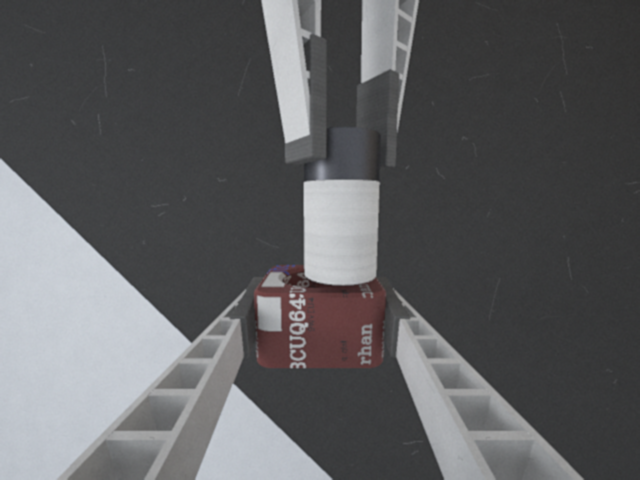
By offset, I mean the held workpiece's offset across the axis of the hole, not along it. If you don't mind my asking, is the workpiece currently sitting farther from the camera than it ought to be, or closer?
closer
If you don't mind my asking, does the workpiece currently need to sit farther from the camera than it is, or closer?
farther
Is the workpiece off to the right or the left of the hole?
It's off to the right.
